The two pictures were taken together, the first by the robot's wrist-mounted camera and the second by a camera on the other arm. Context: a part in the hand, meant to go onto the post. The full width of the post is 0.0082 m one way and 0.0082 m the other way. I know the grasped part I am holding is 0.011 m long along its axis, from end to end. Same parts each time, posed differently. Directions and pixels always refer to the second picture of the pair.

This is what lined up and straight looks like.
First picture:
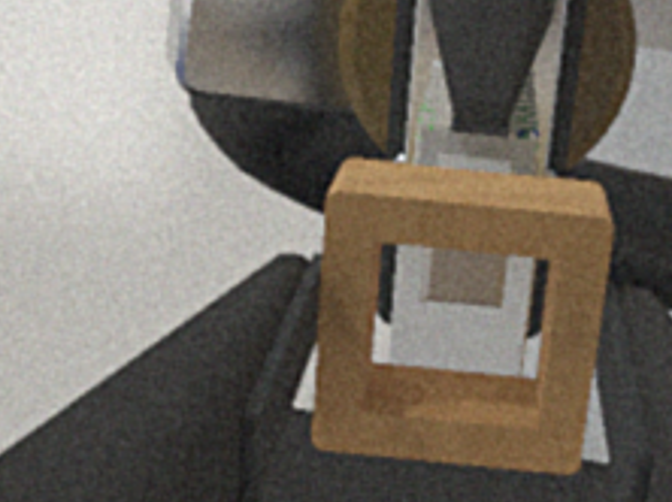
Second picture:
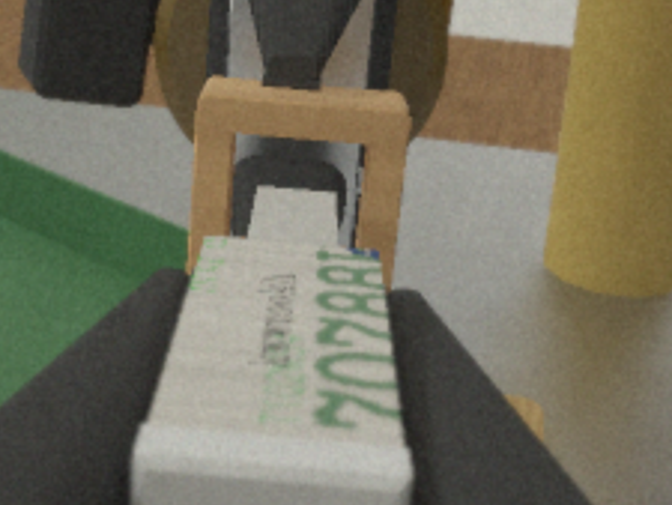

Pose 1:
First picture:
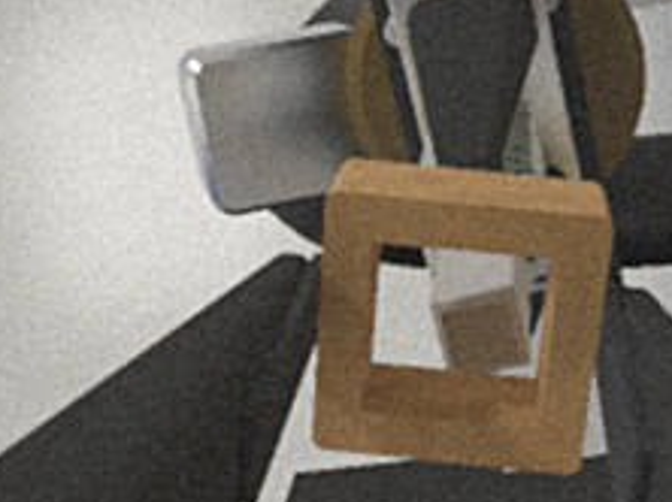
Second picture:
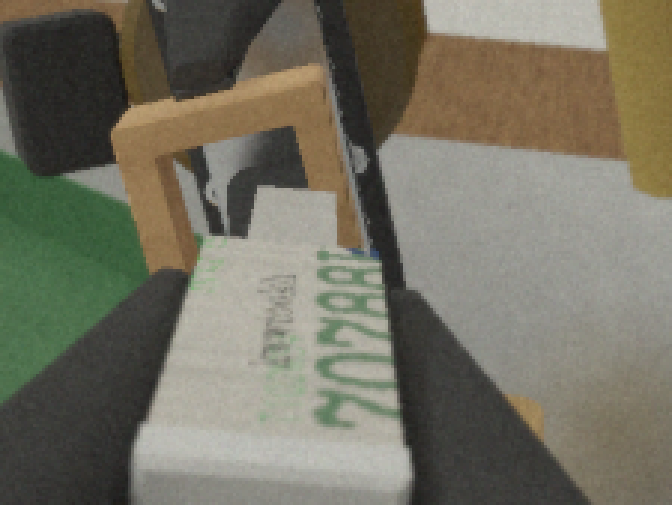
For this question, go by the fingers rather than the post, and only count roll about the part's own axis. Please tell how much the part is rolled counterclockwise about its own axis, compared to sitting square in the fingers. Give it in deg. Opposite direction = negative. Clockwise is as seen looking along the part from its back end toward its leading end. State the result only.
0

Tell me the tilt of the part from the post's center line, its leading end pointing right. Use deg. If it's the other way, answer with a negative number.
0

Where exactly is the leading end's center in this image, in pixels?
(241, 208)

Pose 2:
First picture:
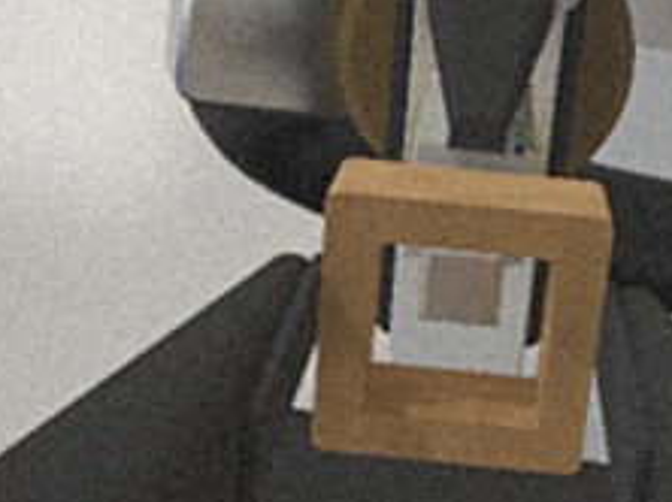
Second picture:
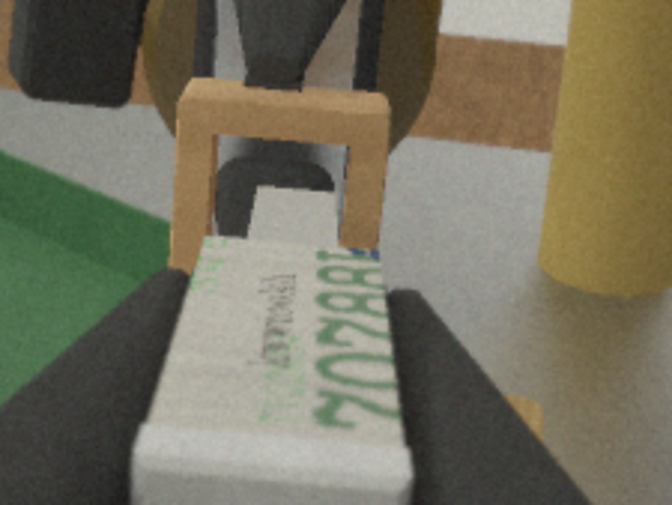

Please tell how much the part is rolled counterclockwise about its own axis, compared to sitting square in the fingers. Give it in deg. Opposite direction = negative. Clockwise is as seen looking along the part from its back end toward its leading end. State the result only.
0

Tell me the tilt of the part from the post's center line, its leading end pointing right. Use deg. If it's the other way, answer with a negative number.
0

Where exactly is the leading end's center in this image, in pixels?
(276, 207)

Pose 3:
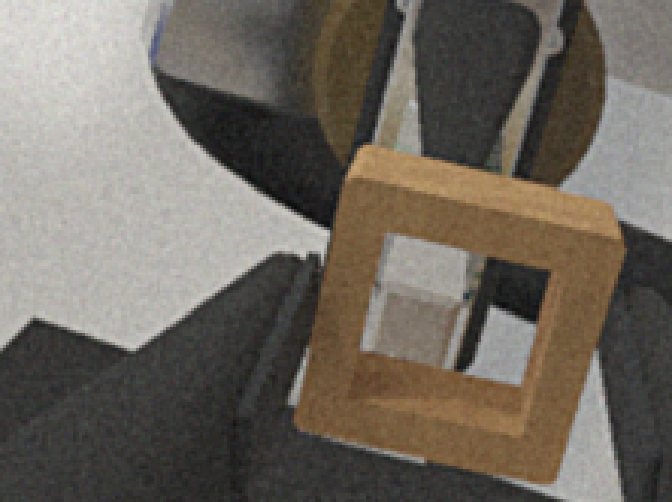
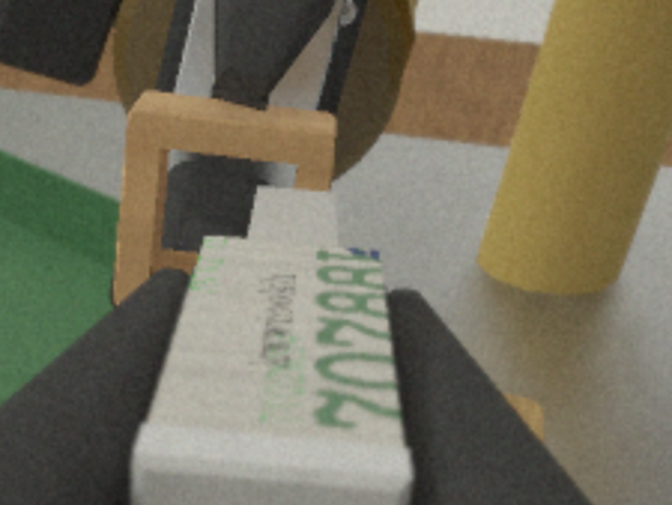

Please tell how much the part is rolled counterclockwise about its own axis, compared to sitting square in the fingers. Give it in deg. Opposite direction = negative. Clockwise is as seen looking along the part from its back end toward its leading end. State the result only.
-8

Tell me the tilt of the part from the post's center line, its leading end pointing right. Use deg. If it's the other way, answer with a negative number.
0

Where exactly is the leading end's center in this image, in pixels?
(221, 222)

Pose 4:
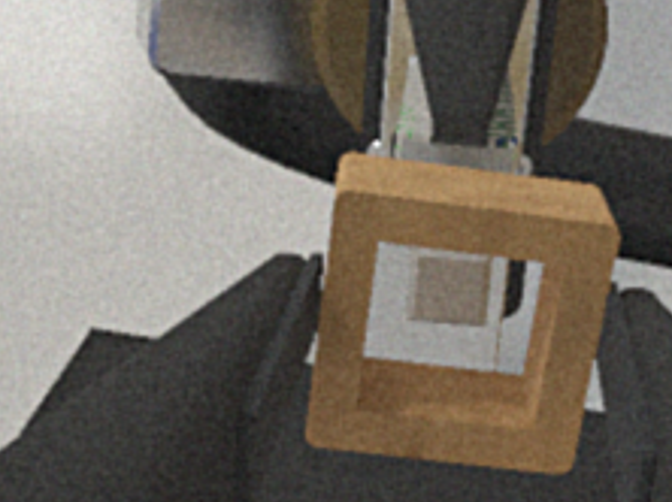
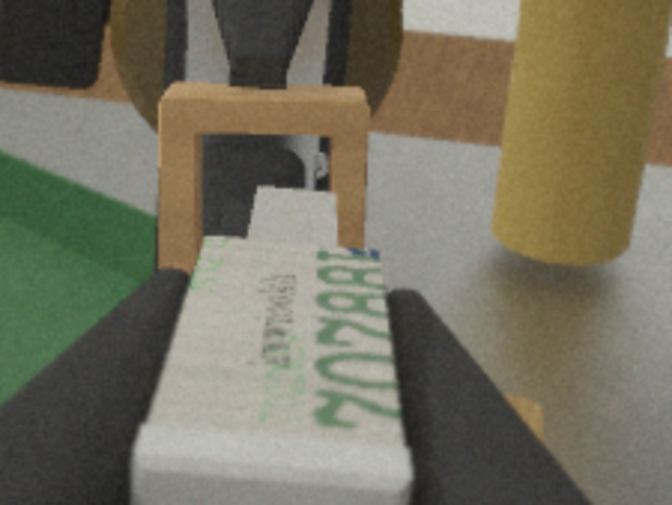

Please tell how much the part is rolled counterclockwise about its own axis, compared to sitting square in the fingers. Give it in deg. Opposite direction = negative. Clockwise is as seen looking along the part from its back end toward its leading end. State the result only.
-3

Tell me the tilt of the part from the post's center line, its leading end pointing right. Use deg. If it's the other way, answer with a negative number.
1

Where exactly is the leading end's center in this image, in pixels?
(262, 201)
